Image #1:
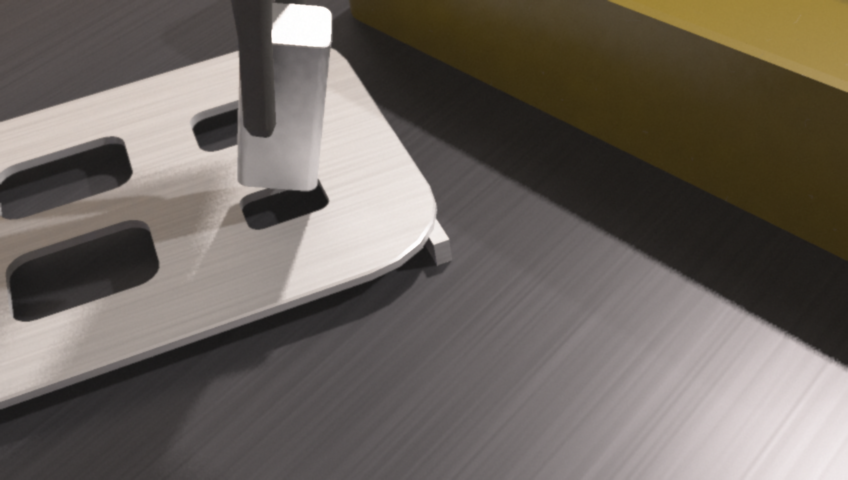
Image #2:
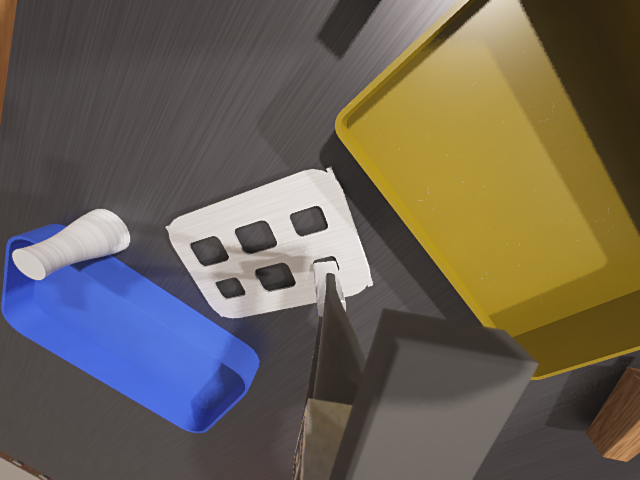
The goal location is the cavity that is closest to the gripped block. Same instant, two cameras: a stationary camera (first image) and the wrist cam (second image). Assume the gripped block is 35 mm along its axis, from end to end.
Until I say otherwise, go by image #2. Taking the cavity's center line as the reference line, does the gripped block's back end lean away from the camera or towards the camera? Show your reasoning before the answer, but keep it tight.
Tip at [324, 268]
10 mm back along its center line: [326, 278]
If it were straight, that would be at [322, 276]
The difference has a component of 1.0 px away from the camera
At about 1.36 px/mm, that's 1.0 / 1.36 = 0.7 mm
Its back end leans asin(0.7 / 10) = 4° that way, so its tip points towards the camera
=> away
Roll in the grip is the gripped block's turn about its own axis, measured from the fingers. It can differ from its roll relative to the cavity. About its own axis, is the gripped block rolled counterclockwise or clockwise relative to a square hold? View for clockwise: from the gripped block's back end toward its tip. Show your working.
Across its tip, its midline runs from [313, 269] to [336, 267]
Square in the fingers, that would run from [313, 267] to [335, 269]
So it's rolled about 16° counterclockwise
=> counterclockwise
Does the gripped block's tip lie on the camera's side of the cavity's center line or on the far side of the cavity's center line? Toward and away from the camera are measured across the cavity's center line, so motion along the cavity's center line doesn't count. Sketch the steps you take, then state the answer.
Image #2: tip at [324, 268], cavity at [326, 265]
Image #1: tip at [277, 168], cavity at [284, 202]
Let g be the gap along the axis, d the offset away from image #2's camera, and s the offset to the right in image #2
s ≈ -0.4 mm
In image #2 it looks 2.0 mm out along the axis: 0.53 g + 0.85 d = 2.0
In image #1 it looks 6.4 mm out along the axis: 0.81 g - 0.52 d - 0.29 s = 6.4
Solving: g = 6.6 mm, d = -1.8 mm
=> camera's side
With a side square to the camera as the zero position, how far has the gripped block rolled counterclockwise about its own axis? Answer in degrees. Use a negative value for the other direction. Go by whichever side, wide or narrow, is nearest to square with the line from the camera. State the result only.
-5
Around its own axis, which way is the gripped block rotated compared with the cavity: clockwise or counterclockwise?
clockwise
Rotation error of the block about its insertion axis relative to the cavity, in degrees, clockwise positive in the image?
+18
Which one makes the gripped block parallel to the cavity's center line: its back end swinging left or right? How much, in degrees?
left, 17°
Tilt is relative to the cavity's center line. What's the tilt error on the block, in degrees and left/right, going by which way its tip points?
17° left
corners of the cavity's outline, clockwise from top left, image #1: [236, 198], [315, 172], [333, 206], [250, 233]
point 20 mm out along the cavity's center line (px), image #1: [260, 116]
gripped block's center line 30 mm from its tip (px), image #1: [285, 44]
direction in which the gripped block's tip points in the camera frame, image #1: [-0.14, 0.66, 0.74]
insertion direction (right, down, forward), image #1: [0.13, 0.76, 0.64]
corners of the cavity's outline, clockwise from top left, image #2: [311, 260], [334, 254], [340, 270], [318, 275]
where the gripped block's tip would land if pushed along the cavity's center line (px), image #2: [326, 263]
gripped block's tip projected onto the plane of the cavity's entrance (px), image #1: [285, 196]
